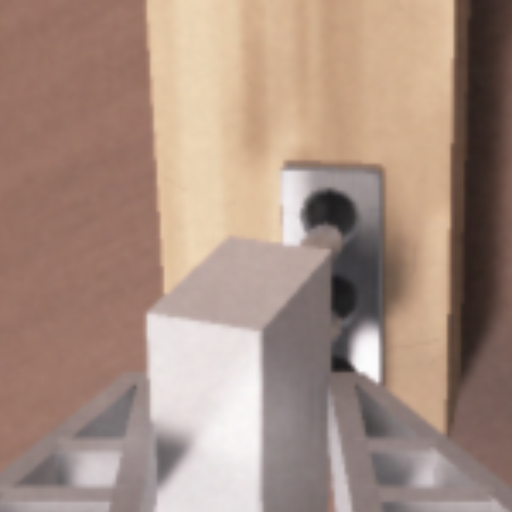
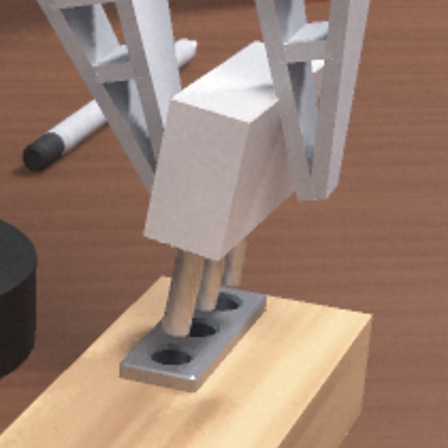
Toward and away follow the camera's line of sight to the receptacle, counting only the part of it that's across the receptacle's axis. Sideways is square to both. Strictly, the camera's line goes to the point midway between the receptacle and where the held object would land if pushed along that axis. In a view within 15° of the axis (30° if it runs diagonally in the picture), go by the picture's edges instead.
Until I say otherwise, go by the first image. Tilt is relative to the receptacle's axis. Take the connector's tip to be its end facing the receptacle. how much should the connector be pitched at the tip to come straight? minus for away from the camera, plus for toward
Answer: -4°

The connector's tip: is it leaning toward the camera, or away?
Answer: toward

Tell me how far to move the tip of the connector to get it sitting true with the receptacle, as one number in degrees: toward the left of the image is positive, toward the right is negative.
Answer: 7°

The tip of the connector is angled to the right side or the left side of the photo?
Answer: It is angled to the right side.

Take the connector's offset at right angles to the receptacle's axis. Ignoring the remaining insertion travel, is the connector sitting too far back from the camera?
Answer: Yes.

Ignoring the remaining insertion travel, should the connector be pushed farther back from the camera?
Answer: No.

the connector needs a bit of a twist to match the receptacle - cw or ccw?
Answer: ccw

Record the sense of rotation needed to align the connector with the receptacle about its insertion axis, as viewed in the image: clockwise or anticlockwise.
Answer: anticlockwise
